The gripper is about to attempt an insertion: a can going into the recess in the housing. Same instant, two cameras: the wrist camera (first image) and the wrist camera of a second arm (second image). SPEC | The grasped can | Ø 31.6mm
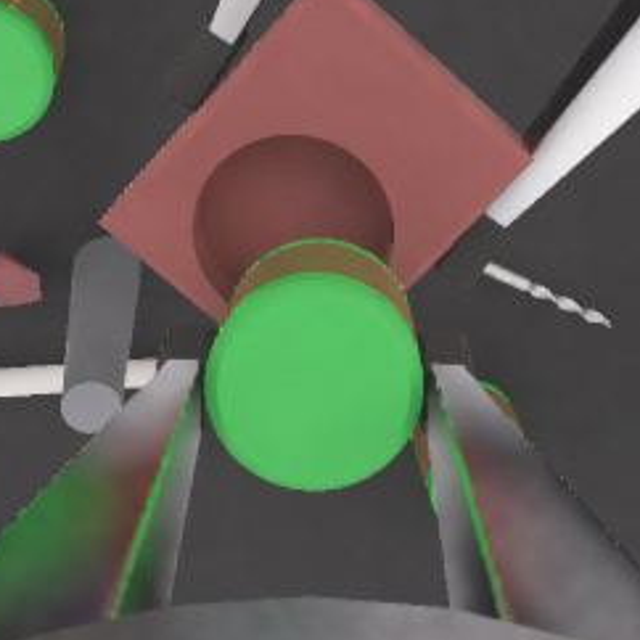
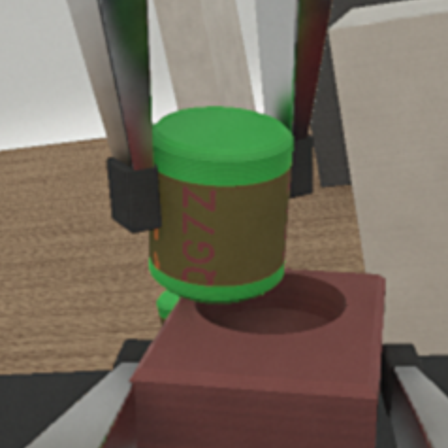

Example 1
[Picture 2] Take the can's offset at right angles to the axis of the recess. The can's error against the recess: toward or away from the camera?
Away

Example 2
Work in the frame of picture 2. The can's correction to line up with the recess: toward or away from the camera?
Toward

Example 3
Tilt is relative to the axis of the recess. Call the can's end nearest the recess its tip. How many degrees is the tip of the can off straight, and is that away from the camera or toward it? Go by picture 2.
6°, away from the camera

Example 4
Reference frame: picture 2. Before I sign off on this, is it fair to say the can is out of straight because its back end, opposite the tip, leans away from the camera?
No

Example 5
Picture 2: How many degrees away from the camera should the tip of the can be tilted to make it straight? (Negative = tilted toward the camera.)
-6°

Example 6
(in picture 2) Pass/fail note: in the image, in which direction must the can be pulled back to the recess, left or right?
Right

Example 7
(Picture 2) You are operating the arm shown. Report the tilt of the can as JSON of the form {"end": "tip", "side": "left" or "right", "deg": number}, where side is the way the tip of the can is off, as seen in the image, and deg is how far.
{"end": "tip", "side": "left", "deg": 3}

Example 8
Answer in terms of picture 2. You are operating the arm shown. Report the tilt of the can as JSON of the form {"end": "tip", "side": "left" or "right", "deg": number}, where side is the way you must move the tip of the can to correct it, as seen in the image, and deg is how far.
{"end": "tip", "side": "right", "deg": 3}

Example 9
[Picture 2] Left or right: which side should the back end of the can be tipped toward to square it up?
Left
